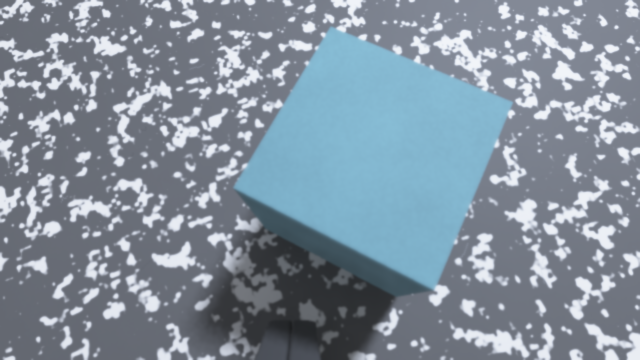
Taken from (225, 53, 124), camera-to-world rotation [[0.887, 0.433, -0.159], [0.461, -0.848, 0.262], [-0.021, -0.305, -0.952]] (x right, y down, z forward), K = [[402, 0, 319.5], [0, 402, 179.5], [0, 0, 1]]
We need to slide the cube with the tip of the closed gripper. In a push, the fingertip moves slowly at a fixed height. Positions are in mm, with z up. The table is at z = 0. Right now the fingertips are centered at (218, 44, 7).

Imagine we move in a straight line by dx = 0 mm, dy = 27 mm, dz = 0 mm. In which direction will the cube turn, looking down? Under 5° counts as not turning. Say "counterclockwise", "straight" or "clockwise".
straight
